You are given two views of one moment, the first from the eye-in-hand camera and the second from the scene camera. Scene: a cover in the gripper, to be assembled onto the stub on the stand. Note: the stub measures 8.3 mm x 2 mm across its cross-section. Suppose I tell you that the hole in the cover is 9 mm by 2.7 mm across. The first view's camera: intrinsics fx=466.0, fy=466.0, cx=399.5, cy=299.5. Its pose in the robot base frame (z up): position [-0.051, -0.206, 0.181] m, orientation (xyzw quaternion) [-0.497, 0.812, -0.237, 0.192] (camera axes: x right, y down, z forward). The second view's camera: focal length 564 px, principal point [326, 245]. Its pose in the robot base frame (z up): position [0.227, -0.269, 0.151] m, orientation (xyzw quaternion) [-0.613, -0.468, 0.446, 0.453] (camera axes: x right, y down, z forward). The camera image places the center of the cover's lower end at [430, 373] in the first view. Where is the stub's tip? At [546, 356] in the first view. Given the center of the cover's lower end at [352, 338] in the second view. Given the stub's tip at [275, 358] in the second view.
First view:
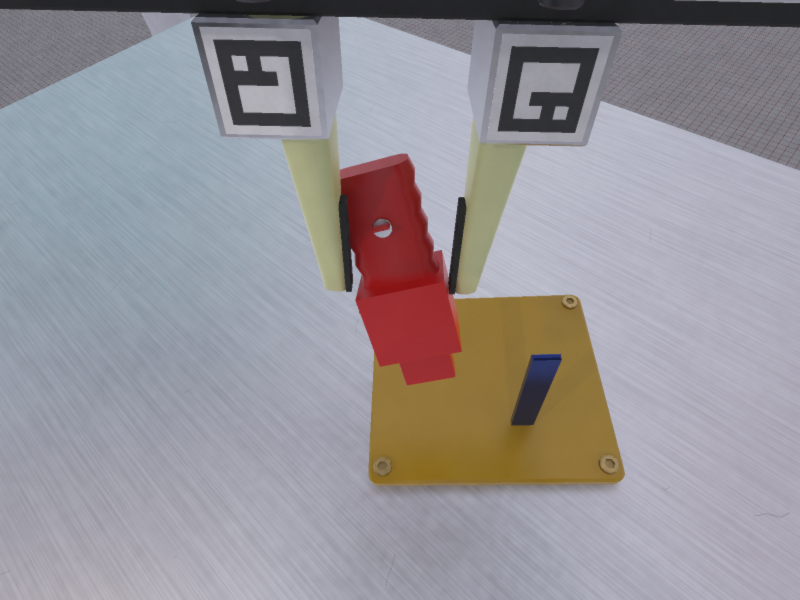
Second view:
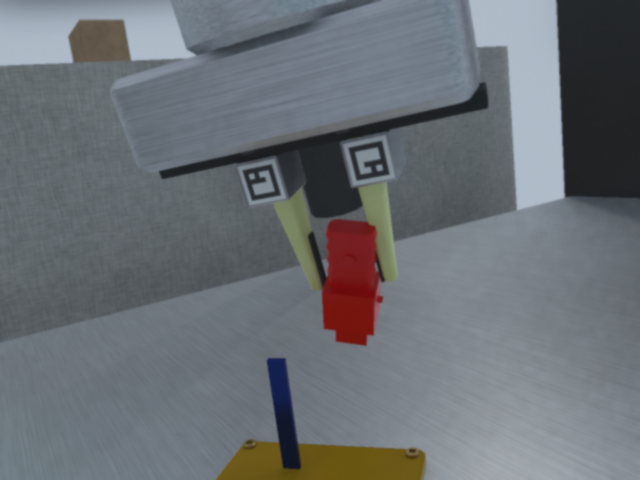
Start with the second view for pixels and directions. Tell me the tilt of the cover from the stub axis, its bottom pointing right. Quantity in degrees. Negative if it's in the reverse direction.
-2.6
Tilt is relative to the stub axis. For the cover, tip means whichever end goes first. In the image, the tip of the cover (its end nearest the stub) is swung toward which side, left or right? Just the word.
left
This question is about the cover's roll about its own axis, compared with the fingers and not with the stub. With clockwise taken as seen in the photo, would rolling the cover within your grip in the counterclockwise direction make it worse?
No
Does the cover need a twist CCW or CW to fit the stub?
It needs a 2.1° twist CW.
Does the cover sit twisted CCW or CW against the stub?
It sits twisted 2.1° CCW.
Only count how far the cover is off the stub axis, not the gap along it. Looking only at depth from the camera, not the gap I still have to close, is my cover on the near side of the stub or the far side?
It's on the near side.
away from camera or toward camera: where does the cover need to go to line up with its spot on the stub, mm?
away from camera, 4.9 mm
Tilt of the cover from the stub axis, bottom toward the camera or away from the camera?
away
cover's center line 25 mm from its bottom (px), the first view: [407, 297]
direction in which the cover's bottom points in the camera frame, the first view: [0.26, 0.83, 0.49]
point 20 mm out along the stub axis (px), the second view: [269, 314]
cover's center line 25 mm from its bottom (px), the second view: [352, 294]
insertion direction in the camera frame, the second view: [0.12, 0.97, 0.19]
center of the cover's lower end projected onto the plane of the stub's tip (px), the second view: [354, 351]
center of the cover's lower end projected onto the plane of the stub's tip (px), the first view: [431, 382]
